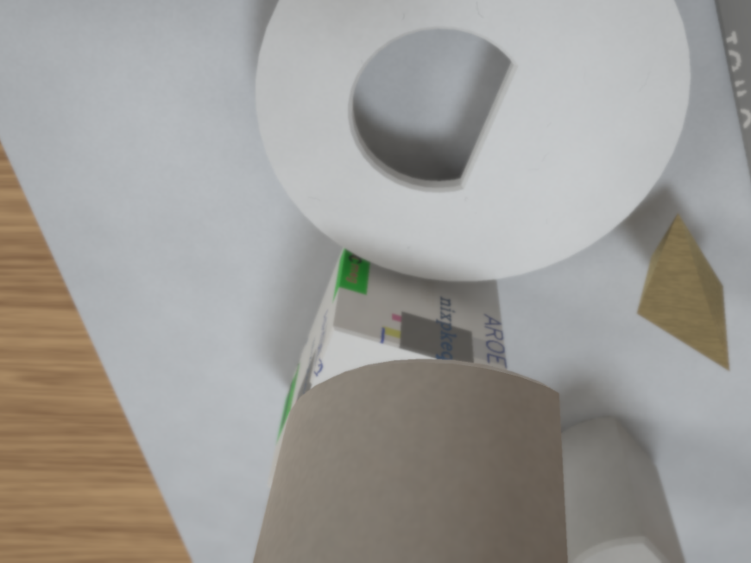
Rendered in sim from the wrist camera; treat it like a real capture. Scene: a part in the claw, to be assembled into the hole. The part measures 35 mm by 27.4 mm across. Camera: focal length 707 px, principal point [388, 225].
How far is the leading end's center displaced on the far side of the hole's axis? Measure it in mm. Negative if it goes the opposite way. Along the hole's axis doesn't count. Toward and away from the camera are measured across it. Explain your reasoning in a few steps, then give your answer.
Leading end at [445, 442], hole at [439, 115]
Gap along the axis ≈ 78.9 mm
Pushed straight in, it lands at [438, 115]
Its miss has a component of 0.1 px closer to the camera
Scale that way ≈ 4.51 px/mm
Offset = 0.1 / 4.51 = 0.0 mm
So: 0.0

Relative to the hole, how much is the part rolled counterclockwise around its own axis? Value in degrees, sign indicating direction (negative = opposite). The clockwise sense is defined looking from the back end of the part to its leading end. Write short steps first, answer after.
Across its leading end, its midline runs from [333, 431] to [561, 454]
Matched to the hole, that would run from [335, 415] to [551, 469]
So it's rolled about 17° counterclockwise
So: 17

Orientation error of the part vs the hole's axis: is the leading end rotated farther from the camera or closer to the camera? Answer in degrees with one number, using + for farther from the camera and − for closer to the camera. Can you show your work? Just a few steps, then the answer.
Leading end at [445, 442]
10 mm back along its center line: [439, 535]
If it were straight, that would be at [447, 527]
The difference has a component of 10.1 px farther from the camera
At about 5.7 px/mm, that's 10.1 / 5.7 = 1.8 mm
Its back end leans asin(1.8 / 10) = 10° that way, so its leading end points closer to the camera
So: -10

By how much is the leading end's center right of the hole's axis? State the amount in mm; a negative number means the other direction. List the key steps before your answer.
Leading end at [445, 442], hole at [439, 115]
Gap along the axis ≈ 78.9 mm
Pushed straight in, it lands at [438, 115]
Its miss has a component of 0.1 px left
Scale that way ≈ 5.01 px/mm
Offset = 0.1 / 5.01 = 0.0 mm
So: 0.0

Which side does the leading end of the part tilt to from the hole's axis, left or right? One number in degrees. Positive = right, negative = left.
5

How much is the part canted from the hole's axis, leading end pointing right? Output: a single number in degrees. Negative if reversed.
5
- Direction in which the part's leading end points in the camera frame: [0.12, -0.72, 0.69]
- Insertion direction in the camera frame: [0.05, -0.58, 0.81]
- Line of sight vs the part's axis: 63 degrees
